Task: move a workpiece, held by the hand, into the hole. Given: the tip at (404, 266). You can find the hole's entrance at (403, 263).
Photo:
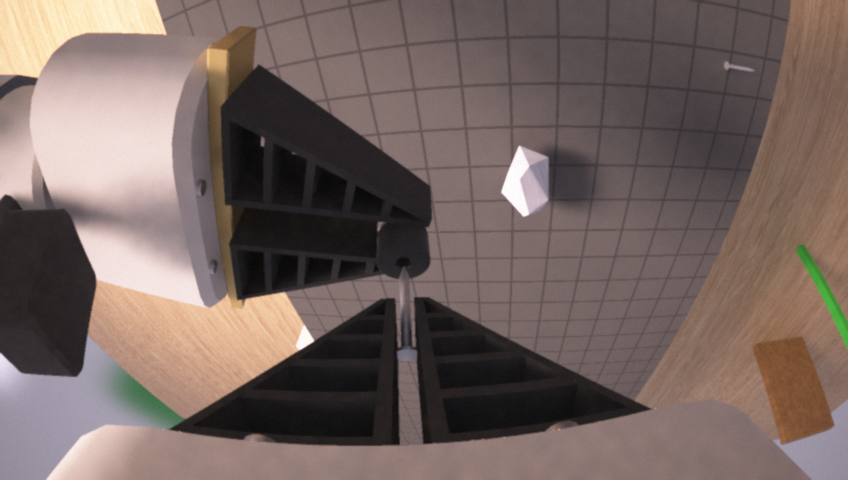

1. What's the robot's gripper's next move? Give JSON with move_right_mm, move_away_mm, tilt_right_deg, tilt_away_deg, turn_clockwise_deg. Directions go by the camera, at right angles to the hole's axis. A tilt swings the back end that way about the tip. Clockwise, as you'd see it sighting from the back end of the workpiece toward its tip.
{"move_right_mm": -0.1, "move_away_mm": -1.3, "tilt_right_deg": 0, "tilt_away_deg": 1, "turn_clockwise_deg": 0}
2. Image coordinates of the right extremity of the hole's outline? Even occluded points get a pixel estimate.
(411, 263)
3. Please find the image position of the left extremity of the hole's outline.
(395, 263)
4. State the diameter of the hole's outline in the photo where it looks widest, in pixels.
16 px
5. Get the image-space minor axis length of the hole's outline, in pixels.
10 px
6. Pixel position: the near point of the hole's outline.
(403, 257)
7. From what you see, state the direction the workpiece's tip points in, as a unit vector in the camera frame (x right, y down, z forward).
[-0.06, -0.70, 0.71]
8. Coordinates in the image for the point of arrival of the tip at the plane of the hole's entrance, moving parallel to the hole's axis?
(404, 265)
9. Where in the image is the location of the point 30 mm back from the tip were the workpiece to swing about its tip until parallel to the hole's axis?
(407, 352)
